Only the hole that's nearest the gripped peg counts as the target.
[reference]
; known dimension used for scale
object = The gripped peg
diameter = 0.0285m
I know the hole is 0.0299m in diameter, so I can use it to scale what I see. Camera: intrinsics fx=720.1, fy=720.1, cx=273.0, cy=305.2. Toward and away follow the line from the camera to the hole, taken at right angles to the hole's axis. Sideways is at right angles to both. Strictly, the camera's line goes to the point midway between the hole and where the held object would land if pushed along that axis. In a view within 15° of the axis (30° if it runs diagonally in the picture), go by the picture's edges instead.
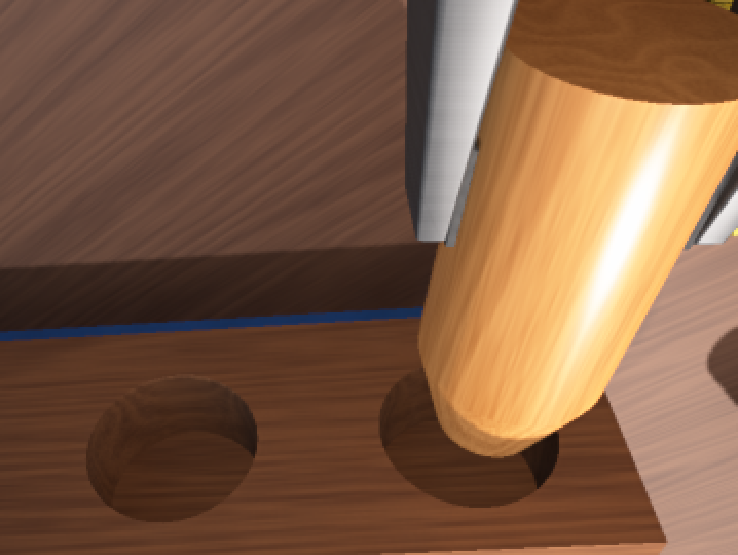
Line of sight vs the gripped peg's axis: 39°
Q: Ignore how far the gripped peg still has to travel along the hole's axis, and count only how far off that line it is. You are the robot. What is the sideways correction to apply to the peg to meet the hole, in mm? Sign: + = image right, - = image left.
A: -2.5 mm
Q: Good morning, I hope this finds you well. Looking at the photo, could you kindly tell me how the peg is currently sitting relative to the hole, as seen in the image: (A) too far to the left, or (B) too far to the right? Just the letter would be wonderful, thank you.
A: B
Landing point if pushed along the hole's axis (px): (485, 417)
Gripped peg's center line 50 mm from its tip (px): (578, 171)
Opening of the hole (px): (467, 427)
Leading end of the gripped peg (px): (485, 414)
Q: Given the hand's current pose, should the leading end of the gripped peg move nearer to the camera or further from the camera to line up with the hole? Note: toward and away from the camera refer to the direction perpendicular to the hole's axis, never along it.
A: Nearer
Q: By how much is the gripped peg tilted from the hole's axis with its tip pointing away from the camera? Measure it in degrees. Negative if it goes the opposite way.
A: -2
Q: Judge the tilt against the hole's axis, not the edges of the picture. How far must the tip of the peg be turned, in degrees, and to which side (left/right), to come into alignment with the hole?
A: 5 degrees, right
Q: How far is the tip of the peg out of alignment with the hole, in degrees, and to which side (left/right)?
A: 5 degrees, left
